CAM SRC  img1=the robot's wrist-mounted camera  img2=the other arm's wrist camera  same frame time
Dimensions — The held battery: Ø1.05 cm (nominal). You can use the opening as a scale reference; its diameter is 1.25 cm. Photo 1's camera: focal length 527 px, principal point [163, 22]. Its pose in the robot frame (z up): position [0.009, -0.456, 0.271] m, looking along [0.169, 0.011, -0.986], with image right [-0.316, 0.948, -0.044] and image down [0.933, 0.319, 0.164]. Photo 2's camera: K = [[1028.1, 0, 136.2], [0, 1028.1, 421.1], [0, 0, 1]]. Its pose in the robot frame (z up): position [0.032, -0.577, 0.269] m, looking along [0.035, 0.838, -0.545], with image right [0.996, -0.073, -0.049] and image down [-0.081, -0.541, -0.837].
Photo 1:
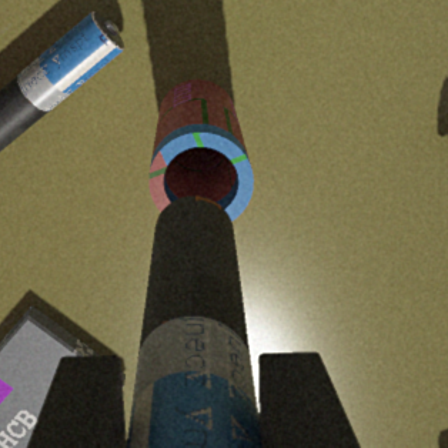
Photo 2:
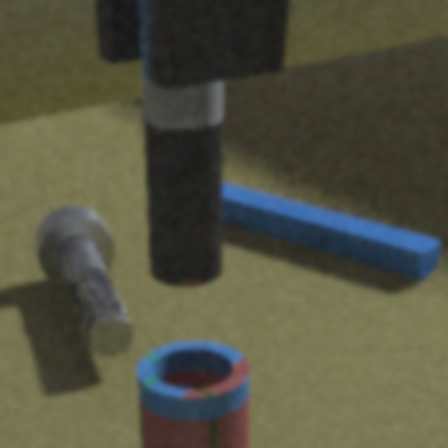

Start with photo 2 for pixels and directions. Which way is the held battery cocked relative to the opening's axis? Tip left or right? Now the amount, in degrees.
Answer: 0 degrees
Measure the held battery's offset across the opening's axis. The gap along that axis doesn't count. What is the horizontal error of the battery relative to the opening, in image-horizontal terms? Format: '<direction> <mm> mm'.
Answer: left 0.7 mm
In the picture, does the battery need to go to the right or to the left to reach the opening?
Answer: It needs to go to the right.
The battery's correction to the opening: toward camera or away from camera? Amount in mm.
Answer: Away from camera, 1.8 mm.
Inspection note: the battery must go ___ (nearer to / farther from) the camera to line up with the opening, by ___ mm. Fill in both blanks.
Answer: Farther from, 1.8 mm
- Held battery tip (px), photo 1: [194, 231]
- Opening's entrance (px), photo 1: [200, 182]
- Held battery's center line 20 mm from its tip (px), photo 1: [194, 345]
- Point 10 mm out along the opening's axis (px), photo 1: [202, 213]
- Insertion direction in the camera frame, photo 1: [0.04, -0.16, 0.99]
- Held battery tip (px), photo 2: [186, 272]
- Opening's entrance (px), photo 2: [193, 368]
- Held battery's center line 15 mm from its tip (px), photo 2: [184, 172]
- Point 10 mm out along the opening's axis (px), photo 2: [191, 310]
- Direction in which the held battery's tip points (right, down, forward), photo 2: [0.04, 0.83, 0.55]
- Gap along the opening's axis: 16.9 mm
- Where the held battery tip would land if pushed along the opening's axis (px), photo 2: [188, 374]
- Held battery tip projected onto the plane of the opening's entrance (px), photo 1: [192, 174]
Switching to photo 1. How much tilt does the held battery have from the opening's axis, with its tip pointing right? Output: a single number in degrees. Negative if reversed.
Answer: +1
